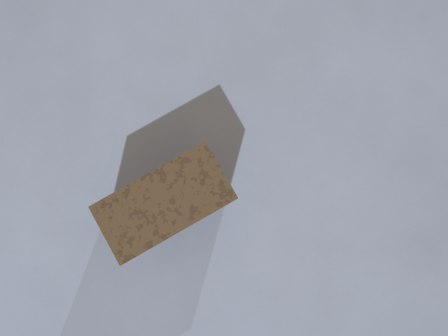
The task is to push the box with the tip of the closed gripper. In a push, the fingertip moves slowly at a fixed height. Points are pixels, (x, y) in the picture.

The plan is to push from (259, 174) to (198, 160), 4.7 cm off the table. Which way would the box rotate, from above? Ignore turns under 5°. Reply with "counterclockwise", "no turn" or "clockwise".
counterclockwise
